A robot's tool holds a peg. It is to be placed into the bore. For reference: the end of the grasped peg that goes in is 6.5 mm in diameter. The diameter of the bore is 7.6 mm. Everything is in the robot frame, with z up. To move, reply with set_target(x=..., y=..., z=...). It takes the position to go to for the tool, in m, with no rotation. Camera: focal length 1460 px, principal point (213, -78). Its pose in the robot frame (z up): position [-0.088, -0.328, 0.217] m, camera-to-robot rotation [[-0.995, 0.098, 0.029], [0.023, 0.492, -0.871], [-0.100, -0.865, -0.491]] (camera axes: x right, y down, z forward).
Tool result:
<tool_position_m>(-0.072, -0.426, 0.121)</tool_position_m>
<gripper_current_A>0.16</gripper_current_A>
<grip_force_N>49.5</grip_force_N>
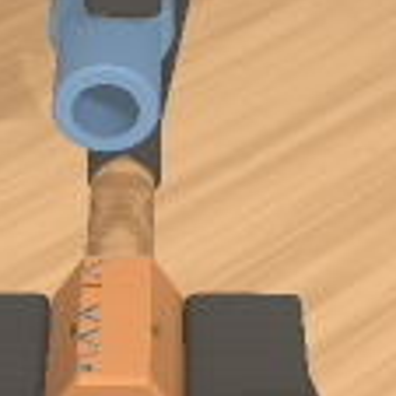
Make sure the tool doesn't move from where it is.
set_target(x=-0.072, y=-0.426, z=0.121)

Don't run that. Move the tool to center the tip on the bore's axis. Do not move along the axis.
set_target(x=-0.069, y=-0.426, z=0.119)
